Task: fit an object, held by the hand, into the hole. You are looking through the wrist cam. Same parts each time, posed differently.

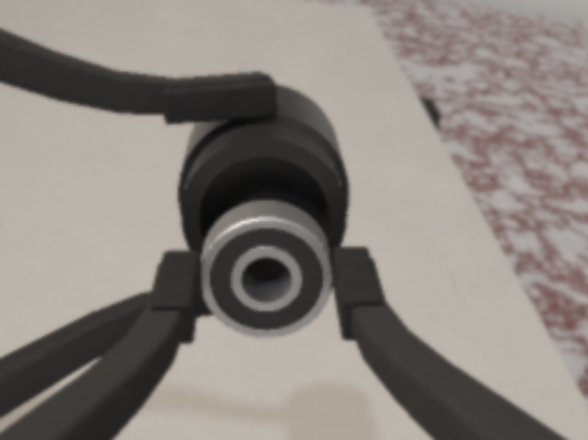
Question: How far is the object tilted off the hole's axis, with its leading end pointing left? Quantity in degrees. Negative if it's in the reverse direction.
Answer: 0
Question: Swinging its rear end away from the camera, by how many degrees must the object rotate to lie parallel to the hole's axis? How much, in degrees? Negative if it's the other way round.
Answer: 0
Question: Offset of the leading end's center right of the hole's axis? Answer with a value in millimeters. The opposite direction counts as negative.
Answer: 0
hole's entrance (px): (264, 218)
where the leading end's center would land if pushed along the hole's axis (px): (266, 256)

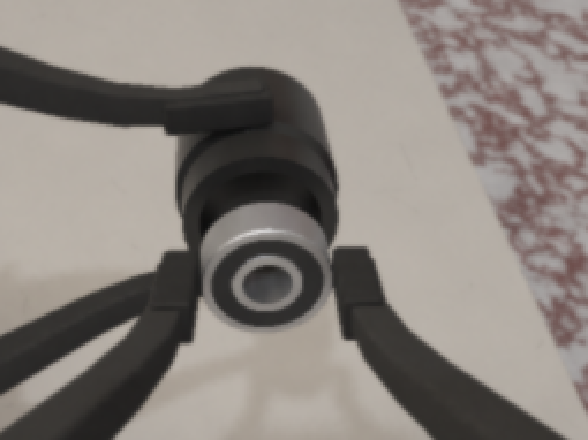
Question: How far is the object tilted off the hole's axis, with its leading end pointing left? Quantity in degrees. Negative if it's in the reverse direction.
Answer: 0
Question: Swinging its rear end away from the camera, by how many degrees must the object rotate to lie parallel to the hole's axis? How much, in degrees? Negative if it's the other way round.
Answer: 0
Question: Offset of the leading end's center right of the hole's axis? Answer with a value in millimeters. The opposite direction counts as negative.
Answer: 0
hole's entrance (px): (260, 224)
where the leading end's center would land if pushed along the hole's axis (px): (260, 223)

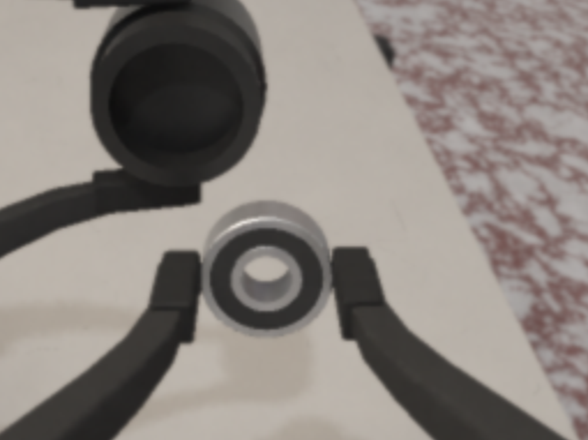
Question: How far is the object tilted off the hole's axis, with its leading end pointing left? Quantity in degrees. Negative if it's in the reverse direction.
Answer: -2
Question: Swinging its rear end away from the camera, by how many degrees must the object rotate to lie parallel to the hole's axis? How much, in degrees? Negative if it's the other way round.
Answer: 4
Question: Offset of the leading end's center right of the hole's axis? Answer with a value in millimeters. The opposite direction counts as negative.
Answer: 16
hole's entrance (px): (176, 108)
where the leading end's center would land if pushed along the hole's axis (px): (264, 241)

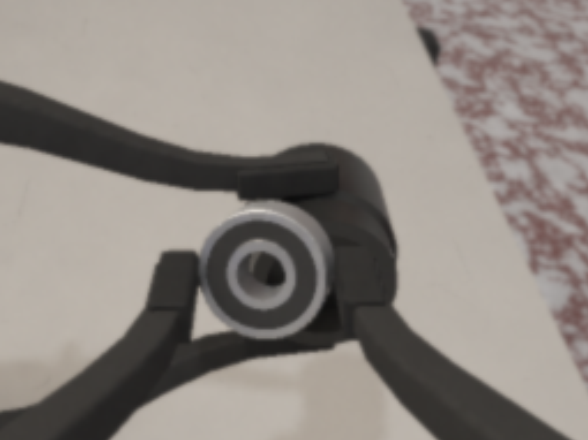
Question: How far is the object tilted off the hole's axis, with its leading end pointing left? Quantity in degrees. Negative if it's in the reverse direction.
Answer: -12
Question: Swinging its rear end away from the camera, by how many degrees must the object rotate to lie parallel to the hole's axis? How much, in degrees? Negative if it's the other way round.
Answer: 17
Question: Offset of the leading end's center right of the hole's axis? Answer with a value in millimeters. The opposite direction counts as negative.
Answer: -10
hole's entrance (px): (324, 285)
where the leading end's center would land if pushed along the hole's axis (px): (270, 226)

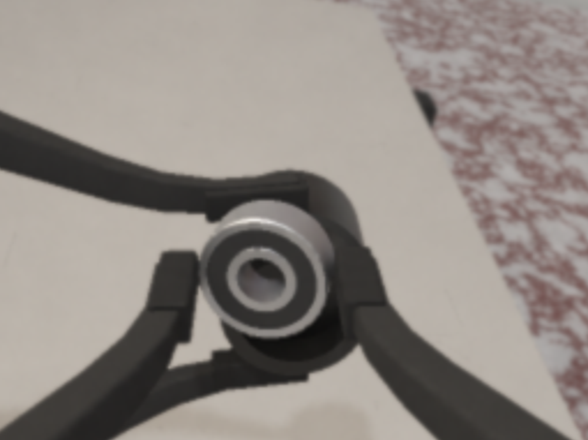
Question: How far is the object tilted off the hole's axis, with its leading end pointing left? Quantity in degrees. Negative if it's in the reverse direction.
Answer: -14
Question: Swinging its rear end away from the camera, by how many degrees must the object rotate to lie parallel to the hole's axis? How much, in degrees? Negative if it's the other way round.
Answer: 0
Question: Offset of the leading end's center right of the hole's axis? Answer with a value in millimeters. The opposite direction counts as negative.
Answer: -4
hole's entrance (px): (295, 310)
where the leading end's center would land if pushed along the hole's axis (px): (271, 240)

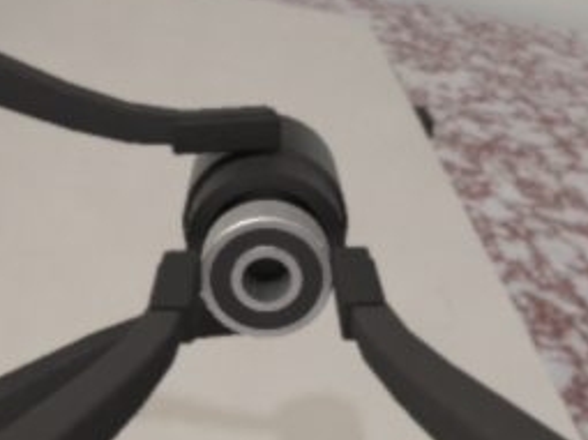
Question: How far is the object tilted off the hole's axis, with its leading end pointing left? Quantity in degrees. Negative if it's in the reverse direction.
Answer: 0
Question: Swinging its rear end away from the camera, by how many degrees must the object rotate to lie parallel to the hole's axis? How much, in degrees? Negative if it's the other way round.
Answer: 0
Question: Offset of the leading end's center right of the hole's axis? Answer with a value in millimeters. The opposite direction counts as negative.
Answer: 0
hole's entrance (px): (265, 247)
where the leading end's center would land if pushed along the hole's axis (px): (265, 247)

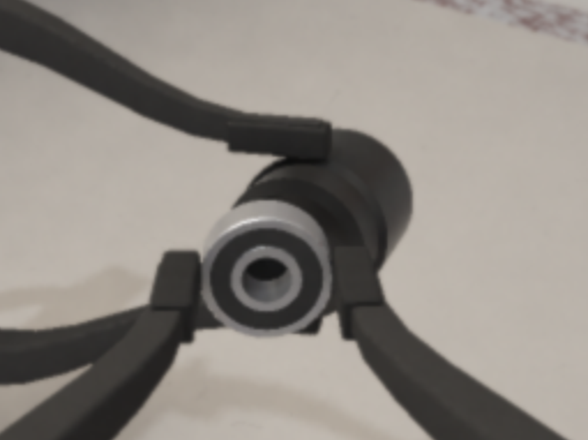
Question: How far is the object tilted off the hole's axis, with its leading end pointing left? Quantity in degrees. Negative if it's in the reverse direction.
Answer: 22
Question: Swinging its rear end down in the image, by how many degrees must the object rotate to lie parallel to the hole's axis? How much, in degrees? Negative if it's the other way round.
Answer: -2
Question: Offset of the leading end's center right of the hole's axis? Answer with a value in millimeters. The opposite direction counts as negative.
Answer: 0
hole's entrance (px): (292, 250)
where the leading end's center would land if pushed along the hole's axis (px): (293, 232)

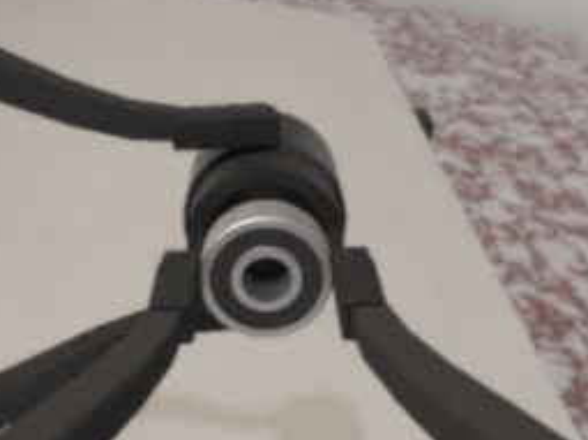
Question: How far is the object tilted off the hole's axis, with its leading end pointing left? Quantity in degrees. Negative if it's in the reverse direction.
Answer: 0
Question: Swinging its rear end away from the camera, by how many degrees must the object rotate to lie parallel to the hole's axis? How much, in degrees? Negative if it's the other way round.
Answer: 0
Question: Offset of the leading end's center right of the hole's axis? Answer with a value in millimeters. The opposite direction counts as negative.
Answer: 0
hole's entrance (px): (265, 242)
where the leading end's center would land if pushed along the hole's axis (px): (265, 242)
